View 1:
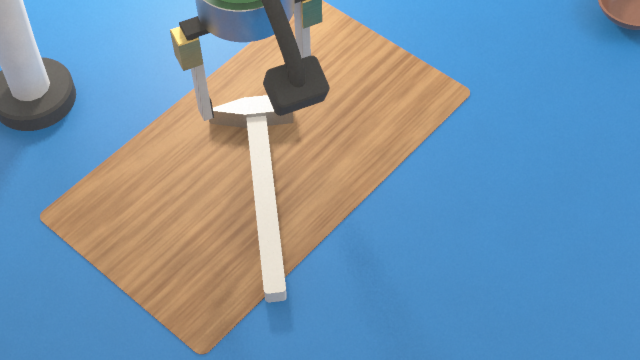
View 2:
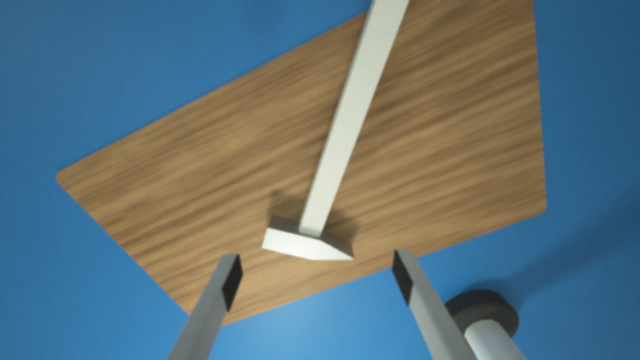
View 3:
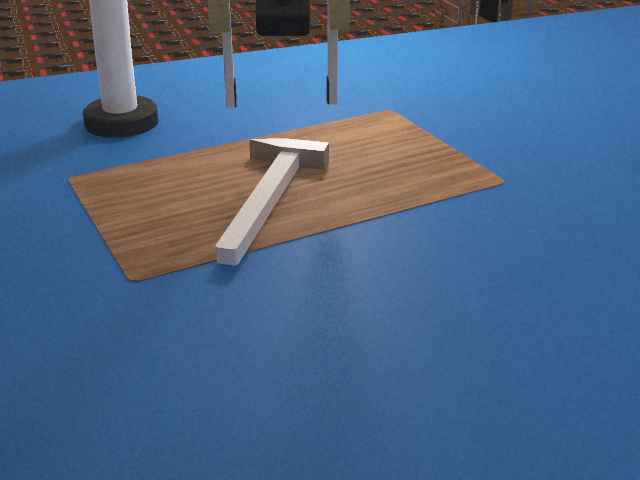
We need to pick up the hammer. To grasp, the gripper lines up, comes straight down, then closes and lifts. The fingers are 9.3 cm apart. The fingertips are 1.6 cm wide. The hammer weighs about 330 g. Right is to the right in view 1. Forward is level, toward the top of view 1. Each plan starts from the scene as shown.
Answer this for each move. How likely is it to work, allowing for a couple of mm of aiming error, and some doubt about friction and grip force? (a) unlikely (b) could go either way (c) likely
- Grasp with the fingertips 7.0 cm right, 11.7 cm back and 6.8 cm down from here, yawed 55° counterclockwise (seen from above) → a
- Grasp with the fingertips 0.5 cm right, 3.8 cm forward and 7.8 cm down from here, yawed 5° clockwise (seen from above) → c
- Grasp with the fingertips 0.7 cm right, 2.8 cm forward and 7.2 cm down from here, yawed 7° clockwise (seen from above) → b
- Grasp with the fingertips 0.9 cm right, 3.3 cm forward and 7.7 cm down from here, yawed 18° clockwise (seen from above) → a
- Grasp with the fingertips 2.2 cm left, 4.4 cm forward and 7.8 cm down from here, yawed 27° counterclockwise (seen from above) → c
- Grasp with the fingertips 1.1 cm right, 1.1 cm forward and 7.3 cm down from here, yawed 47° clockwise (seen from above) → a
